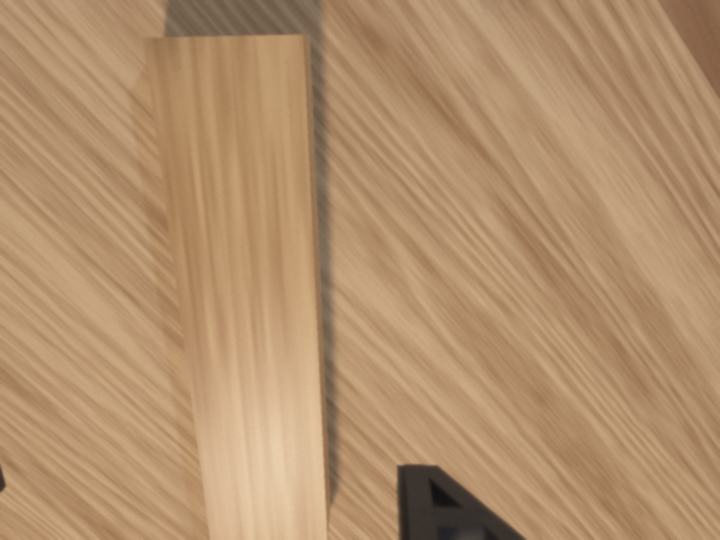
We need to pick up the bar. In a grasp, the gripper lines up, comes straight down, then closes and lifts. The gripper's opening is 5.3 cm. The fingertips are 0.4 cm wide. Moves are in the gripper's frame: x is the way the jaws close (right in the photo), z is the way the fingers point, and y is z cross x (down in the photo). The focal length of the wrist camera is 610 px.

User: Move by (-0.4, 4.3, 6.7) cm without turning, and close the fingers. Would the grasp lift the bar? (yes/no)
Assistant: yes

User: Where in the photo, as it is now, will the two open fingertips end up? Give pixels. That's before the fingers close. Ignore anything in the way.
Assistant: (168, 435) and (370, 437)

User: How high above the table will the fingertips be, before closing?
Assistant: 0.6 cm

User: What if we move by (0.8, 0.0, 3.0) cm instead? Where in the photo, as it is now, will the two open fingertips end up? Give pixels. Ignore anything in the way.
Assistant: (141, 362) and (435, 364)
